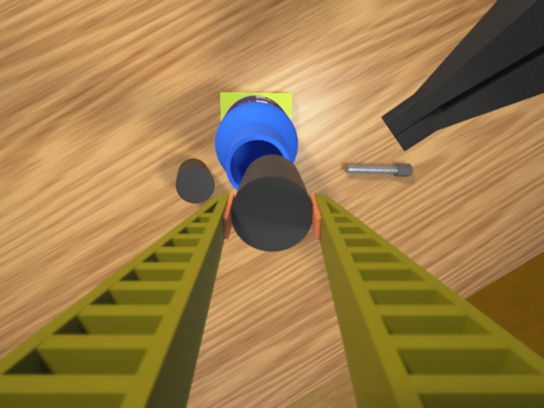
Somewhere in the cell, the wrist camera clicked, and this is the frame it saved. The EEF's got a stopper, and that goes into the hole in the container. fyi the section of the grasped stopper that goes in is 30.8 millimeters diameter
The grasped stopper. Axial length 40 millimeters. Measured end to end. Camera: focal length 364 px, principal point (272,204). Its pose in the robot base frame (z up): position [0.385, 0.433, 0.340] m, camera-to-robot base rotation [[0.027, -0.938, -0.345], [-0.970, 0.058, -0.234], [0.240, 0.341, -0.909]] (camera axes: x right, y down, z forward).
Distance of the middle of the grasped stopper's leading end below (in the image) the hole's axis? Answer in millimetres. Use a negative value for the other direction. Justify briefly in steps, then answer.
Leading end at (272,182), hole at (258,167)
Gap along the axis ≈ 28.9 mm
Pushed straight in, it lands at (269,167)
Its miss has a component of 0.4 px toward the bottom of the picture
Scale that way ≈ 1.71 px/mm
Offset = 0.4 / 1.71 = 0.2 mm
Answer: 0.2
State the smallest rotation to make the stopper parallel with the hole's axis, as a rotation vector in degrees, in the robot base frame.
[3, 2, 0]
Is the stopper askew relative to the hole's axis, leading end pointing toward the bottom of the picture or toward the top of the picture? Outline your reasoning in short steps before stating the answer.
Leading end at (272,182)
30 mm back along its center line: (272,205)
If it were straight, that would be at (275,203)
The difference has a component of 2.6 px toward the bottom of the picture
At about 2.25 px/mm, that's 2.6 / 2.25 = 1.2 mm
Its rear end leans asin(1.2 / 30) = 2° that way, so its leading end points toward the top of the picture
Answer: up
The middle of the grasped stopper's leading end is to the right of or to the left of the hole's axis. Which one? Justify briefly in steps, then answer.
Leading end at (272,182), hole at (258,167)
Gap along the axis ≈ 28.9 mm
Pushed straight in, it lands at (269,167)
Its miss has a component of 11.6 px right
Scale that way ≈ 1.76 px/mm
Offset = 11.6 / 1.76 = 6.6 mm
Answer: right
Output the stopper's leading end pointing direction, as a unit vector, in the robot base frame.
[0.04, -0.24, -0.97]
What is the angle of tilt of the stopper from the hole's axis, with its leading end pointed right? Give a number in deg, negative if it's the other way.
3
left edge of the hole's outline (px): (230,167)
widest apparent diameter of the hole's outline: 56 px
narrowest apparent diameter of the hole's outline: 54 px
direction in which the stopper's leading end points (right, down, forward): [0.00, -0.38, 0.92]
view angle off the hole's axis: 15 degrees
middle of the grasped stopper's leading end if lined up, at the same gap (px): (258,182)
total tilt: 4 degrees
